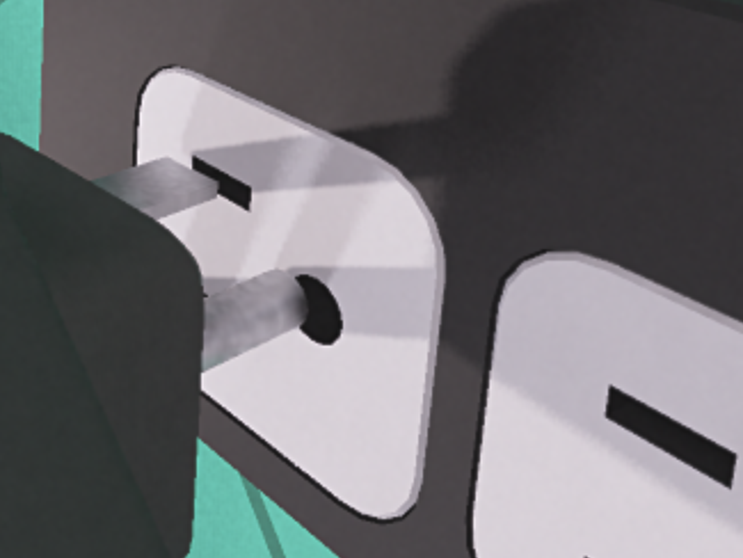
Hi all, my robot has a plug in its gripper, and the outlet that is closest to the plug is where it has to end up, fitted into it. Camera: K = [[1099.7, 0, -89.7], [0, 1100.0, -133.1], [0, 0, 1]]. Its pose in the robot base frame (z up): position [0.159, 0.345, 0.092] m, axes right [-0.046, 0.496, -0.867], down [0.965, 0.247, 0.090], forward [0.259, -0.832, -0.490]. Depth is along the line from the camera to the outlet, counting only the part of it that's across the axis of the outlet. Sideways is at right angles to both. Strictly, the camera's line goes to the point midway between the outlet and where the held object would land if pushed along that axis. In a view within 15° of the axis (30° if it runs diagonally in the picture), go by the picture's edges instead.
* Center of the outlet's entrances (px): (259, 274)
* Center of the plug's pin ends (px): (234, 264)
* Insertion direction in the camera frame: [0.87, -0.09, 0.49]
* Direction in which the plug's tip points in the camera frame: [0.84, -0.10, 0.53]
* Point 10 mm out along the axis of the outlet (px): (173, 307)
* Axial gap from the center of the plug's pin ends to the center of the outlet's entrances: 1 mm
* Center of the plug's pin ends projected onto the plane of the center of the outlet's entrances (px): (238, 262)
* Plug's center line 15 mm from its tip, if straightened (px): (102, 313)
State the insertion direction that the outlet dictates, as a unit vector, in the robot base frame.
[0.00, 0.00, -1.00]
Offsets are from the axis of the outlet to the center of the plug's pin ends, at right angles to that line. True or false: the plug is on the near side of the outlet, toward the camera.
False
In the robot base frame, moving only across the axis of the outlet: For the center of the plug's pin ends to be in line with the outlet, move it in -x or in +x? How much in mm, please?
0 mm
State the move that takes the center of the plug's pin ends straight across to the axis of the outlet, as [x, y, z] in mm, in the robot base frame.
[-0.3, 2.4, 0.0]
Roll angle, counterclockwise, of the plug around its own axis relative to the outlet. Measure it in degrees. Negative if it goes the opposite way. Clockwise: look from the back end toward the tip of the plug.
0.8
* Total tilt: 2.6 degrees
